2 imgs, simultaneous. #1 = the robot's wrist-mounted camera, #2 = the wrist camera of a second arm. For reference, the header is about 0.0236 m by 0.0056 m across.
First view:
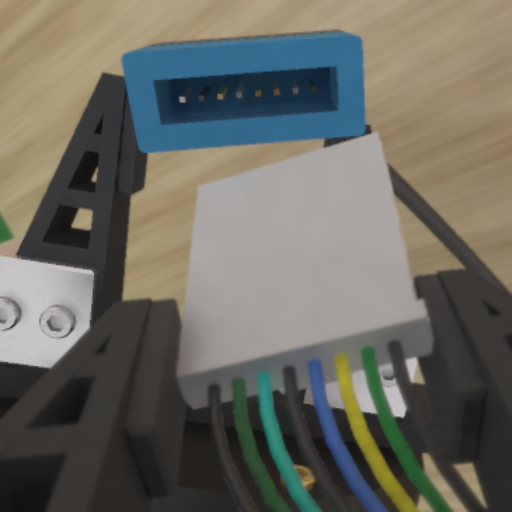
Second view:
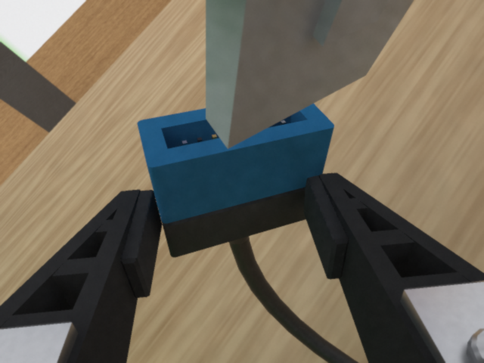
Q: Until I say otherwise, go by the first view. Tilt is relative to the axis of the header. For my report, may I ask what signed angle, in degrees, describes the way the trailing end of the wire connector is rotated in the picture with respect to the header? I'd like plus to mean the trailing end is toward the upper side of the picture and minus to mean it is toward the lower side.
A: -22.3°
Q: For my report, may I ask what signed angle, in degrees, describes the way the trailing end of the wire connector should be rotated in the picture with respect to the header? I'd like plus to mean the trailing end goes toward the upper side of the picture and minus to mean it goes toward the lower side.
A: +22.3°
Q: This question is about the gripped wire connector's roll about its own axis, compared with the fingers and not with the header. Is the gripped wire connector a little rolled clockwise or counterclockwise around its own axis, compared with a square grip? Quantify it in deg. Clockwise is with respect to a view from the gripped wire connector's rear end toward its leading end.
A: 15.7° counterclockwise
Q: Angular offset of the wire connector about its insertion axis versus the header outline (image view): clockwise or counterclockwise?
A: counterclockwise
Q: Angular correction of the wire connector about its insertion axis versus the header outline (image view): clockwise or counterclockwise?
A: clockwise
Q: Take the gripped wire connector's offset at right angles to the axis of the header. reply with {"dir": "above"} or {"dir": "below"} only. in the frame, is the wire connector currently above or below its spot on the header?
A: {"dir": "below"}
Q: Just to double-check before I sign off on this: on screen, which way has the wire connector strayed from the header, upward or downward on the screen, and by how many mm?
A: Downward, 8.3 mm
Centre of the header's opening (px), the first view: [248, 95]
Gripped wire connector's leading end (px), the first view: [292, 174]
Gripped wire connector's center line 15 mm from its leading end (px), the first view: [296, 258]
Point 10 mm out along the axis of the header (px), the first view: [245, 107]
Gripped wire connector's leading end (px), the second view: [290, 97]
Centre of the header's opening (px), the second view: [235, 123]
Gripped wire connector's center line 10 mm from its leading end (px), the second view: [312, 35]
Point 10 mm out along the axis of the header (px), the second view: [235, 65]
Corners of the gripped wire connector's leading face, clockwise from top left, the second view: [205, 119], [342, 53], [364, 77], [227, 150]
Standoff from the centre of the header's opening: 8.7 mm
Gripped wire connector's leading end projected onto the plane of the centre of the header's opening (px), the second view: [283, 148]
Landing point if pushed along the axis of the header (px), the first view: [290, 158]
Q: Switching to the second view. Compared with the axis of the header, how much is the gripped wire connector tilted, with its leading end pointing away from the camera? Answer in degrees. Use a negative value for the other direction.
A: 21.3
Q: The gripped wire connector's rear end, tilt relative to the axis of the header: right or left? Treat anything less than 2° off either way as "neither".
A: Right
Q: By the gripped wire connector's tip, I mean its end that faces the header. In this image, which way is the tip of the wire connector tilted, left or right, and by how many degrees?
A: Left, 6.8 degrees
